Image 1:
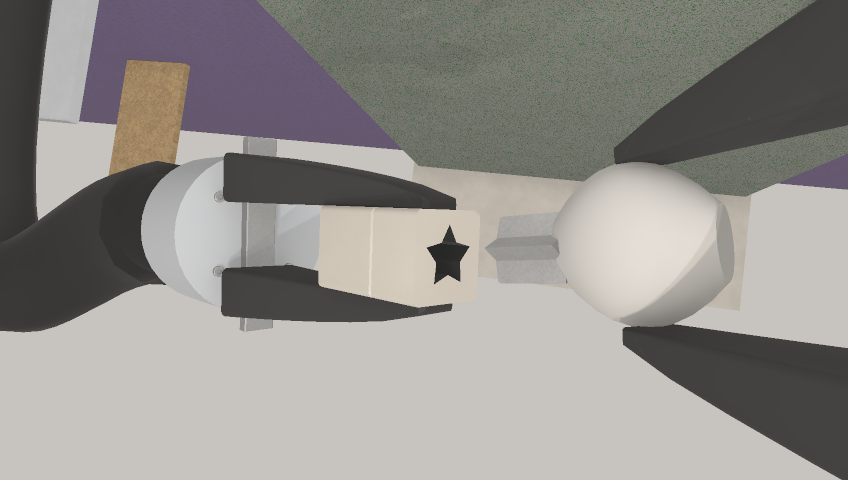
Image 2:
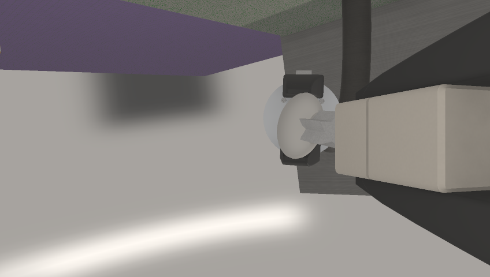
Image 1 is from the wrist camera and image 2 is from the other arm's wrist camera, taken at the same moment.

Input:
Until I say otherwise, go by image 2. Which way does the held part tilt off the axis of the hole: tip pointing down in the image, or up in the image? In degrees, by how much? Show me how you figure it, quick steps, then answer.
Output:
Tip at (334, 131)
50 mm back along its center line: (292, 124)
If it were straight, that would be at (292, 132)
The difference has a component of 8.3 px up in the image
At about 1.57 px/mm, that's 8.3 / 1.57 = 5.3 mm
Its rear end leans asin(5.3 / 50) = 6° that way, so its tip points down in the image
Answer: Down, 6°
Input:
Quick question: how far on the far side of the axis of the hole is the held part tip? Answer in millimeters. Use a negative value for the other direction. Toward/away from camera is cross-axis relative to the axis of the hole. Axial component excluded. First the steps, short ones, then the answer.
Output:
Tip at (334, 131), hole at (364, 138)
Gap along the axis ≈ 21.1 mm
Pushed straight in, it lands at (361, 130)
Its miss has a component of 3.2 px toward the camera
Scale that way ≈ 1.99 px/mm
Offset = 3.2 / 1.99 = 1.6 mm
Answer: -1.6
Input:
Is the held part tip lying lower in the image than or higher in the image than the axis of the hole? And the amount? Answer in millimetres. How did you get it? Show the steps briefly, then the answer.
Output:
Tip at (334, 131), hole at (364, 138)
Gap along the axis ≈ 21.1 mm
Pushed straight in, it lands at (361, 130)
Its miss has a component of 8.3 px up in the image
Scale that way ≈ 2.31 px/mm
Offset = 8.3 / 2.31 = 3.6 mm
Answer: Higher, 3.6 mm
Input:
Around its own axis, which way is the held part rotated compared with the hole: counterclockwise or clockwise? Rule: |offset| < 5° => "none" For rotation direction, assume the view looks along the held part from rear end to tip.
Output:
Counterclockwise
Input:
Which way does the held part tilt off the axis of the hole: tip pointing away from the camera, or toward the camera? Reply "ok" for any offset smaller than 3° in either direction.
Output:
ok
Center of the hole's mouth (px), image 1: (448, 257)
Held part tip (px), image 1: (505, 250)
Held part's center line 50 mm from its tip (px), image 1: (679, 244)
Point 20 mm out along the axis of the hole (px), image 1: (498, 262)
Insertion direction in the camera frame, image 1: [-0.69, -0.06, 0.72]
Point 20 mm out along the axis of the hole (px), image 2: (338, 138)
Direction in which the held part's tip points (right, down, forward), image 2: [0.29, 0.11, -0.95]
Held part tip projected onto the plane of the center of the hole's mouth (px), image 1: (452, 245)
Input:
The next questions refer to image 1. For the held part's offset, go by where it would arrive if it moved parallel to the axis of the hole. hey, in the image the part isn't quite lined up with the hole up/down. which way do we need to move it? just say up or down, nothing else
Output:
down
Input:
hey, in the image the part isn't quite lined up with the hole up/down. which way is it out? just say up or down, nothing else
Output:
up
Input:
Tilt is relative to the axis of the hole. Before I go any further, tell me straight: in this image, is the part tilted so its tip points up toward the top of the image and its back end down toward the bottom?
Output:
No
